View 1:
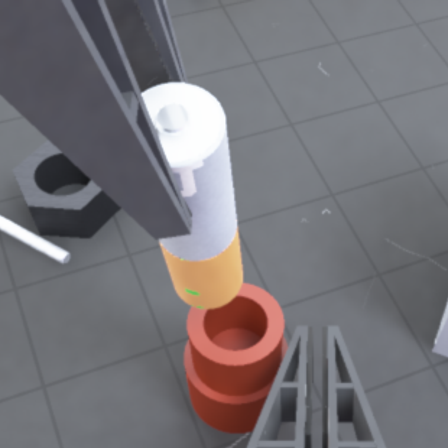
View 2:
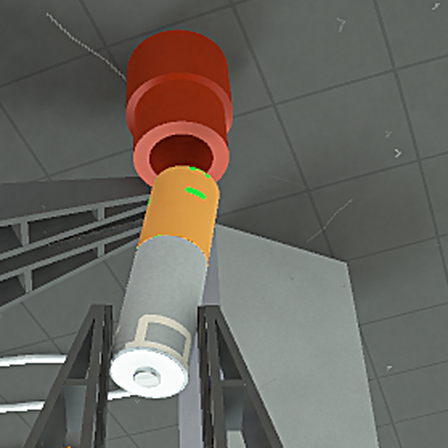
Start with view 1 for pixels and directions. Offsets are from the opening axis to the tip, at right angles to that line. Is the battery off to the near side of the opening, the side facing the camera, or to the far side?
far

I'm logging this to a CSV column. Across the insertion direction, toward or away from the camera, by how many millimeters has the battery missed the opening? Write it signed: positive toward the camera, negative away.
-1.0

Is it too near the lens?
No

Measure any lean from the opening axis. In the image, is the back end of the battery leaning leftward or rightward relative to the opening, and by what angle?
Leftward, 3°

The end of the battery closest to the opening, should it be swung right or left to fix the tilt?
It should be swung left.

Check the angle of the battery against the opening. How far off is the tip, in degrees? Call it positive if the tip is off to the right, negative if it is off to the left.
+3°

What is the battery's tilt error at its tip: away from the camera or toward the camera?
The tip is off by 9° away from the camera.

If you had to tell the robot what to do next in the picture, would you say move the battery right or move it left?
I'd say move it right.

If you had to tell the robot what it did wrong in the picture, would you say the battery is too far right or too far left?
I'd say it's too far left.

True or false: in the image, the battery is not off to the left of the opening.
False
